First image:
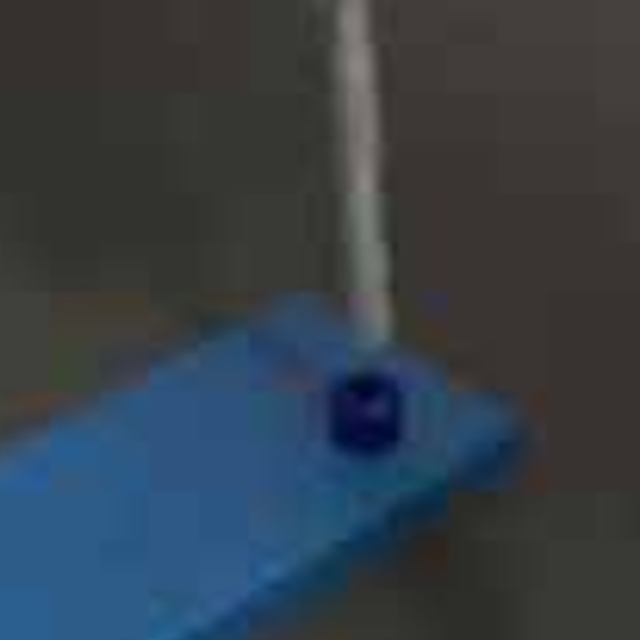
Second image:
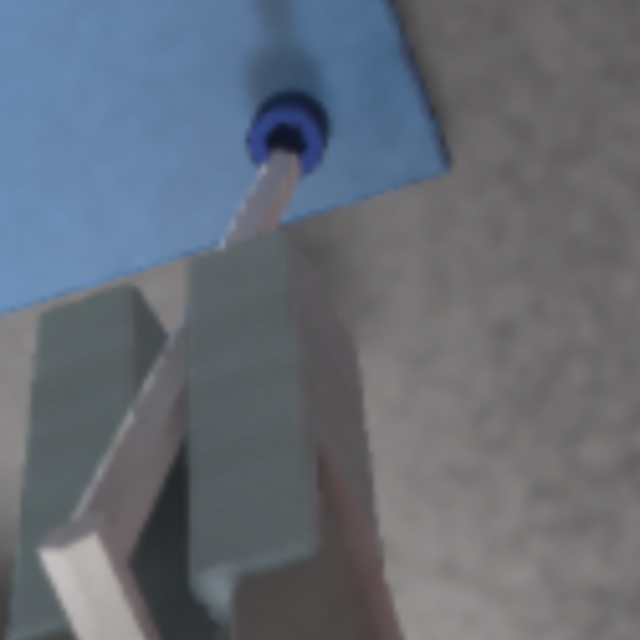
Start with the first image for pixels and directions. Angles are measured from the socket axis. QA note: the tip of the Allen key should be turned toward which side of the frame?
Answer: Left
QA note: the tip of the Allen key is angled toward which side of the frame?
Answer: Right
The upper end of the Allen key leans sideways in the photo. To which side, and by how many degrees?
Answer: Left, 2°
